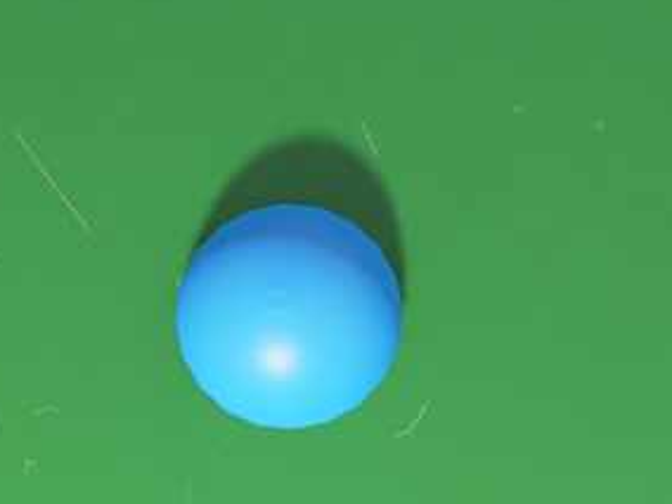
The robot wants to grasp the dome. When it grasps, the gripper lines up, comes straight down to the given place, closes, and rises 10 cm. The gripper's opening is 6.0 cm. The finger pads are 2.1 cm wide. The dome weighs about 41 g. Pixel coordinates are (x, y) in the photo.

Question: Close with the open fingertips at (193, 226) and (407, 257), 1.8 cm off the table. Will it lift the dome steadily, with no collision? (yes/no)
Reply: no
